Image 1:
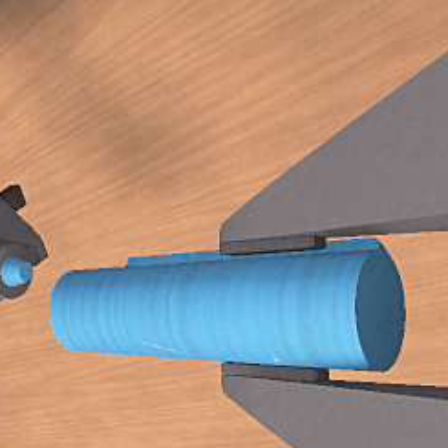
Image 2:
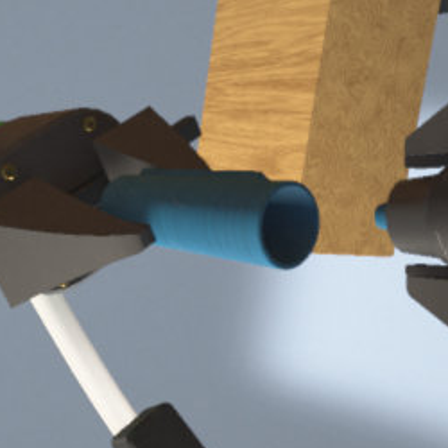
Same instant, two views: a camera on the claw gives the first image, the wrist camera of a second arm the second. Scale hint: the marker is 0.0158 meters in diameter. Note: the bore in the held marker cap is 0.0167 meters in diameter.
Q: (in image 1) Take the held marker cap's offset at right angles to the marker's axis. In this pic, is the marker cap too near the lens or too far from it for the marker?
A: Too far
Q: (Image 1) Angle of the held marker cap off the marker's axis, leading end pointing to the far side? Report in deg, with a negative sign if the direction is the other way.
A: -2.4
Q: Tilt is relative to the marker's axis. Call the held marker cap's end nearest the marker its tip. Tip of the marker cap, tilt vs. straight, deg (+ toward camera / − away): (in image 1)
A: 2.4°
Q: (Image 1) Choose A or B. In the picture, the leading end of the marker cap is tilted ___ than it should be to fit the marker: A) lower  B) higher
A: A
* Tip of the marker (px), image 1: (26, 272)
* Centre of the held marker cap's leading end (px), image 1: (76, 310)
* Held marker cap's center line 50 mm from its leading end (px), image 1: (322, 310)
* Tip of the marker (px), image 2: (381, 216)
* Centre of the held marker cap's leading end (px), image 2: (290, 225)
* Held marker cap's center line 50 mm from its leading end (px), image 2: (143, 208)
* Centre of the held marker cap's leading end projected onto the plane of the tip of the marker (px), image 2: (354, 226)
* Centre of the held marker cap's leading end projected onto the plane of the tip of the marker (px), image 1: (32, 305)
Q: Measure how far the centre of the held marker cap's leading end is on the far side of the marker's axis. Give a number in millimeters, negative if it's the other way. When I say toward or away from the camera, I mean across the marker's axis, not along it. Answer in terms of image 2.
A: -8.7
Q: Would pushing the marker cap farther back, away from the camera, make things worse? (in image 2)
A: No
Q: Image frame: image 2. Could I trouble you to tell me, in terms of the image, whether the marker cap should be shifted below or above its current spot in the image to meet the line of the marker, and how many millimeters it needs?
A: Above, 2.0 mm
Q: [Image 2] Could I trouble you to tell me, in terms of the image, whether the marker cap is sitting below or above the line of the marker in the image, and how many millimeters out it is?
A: Below, 2.0 mm
